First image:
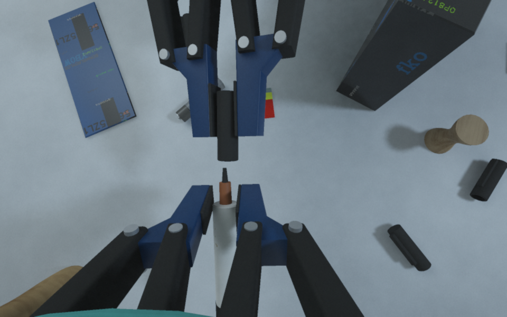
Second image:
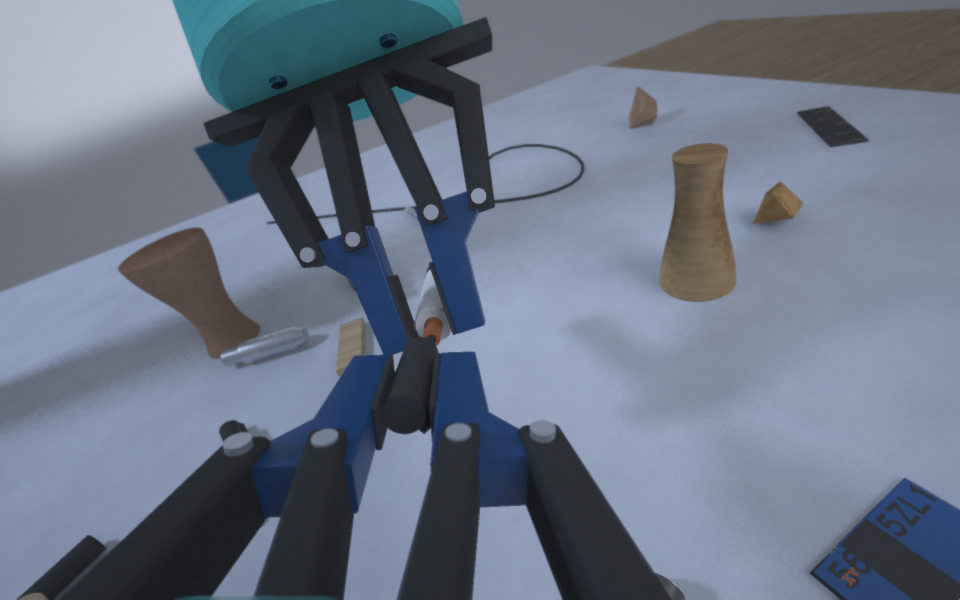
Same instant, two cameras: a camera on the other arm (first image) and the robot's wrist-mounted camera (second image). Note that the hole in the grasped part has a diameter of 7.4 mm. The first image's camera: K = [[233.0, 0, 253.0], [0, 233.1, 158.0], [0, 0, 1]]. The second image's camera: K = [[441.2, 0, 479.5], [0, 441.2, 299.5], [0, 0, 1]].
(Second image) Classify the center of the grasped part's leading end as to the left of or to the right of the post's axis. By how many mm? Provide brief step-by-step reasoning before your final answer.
Leading end at x=421, y=352, post at x=430, y=349
Gap along the axis ≈ 3.8 mm
Pushed straight on, it lands at x=422, y=346
Its miss has a component of 8.1 px to the left
Scale that way ≈ 3.4 px/mm
Offset = 8.1 / 3.4 = 2.4 mm
So: left, 2.4 mm

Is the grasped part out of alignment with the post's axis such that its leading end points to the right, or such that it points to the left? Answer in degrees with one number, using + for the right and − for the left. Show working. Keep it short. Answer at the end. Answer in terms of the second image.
Leading end at x=421, y=352
30 mm back along its center line: x=404, y=411
If it were straight, that would be at x=409, y=413
The difference has a component of 5.8 px to the left
At about 4.52 px/mm, that's 5.8 / 4.52 = 1.3 mm
Its back end leans asin(1.3 / 30) = 2° that way, so its leading end points to the right
So: 2

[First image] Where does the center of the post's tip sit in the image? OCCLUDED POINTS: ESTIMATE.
x=224, y=167

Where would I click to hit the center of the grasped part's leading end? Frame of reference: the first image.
x=227, y=160

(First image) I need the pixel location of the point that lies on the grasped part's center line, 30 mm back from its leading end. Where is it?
x=227, y=95

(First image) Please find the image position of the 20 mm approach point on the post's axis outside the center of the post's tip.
x=223, y=126

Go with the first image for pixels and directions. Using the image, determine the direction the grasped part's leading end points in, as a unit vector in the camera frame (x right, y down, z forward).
[-0.01, 0.99, 0.12]

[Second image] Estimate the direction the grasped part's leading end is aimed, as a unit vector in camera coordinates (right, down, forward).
[0.00, -0.32, 0.95]

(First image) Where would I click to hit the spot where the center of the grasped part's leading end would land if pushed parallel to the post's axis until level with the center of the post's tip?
x=228, y=168

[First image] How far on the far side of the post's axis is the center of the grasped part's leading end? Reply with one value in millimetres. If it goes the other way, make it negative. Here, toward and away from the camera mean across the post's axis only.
-1.7
